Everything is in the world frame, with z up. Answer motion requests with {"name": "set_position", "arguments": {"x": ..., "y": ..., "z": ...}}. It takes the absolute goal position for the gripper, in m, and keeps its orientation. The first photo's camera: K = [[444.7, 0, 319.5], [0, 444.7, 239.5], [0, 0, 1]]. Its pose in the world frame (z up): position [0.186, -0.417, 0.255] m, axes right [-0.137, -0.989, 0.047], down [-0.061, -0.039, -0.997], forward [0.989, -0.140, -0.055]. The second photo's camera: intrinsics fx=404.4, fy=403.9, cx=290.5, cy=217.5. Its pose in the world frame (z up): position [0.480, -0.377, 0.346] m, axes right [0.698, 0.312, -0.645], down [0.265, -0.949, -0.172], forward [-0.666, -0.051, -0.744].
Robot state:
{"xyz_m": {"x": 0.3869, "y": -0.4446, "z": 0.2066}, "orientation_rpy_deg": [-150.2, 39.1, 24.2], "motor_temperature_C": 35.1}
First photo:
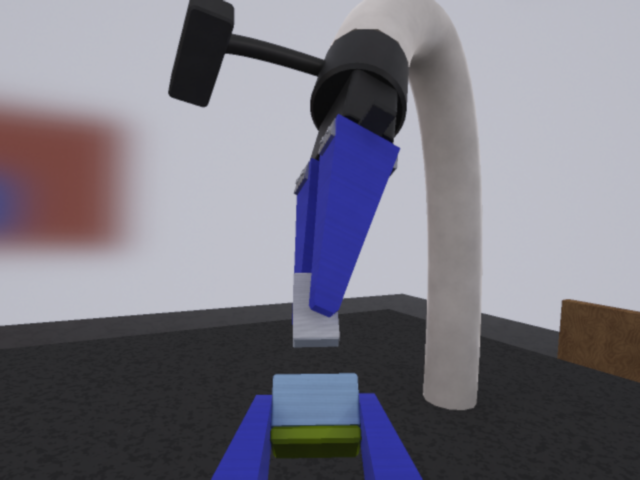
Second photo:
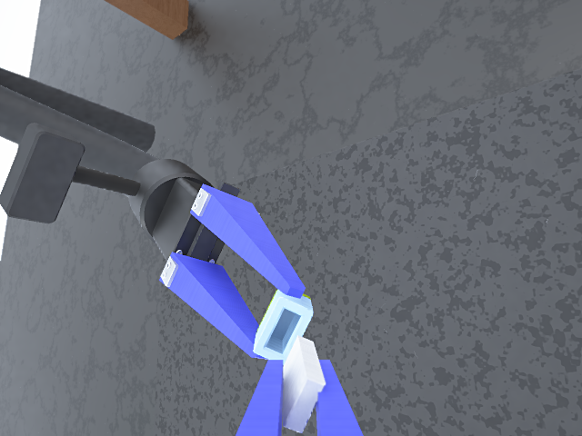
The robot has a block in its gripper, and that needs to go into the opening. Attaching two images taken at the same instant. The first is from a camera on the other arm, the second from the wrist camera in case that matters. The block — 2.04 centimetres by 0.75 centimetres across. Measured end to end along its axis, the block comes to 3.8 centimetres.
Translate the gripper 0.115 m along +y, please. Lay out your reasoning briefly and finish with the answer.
Now at {"x": 0.3869, "y": -0.4446, "z": 0.2066}
Move by {"x": 0.0000, "y": 0.1150, "z": 0.0000}
x: 0.3869 + 0.0000 = 0.3869
y: -0.4446 + 0.1150 = -0.3296
z: 0.2066 + 0.0000 = 0.2066
So: {"name": "set_position", "arguments": {"x": 0.3869, "y": -0.3296, "z": 0.2066}}
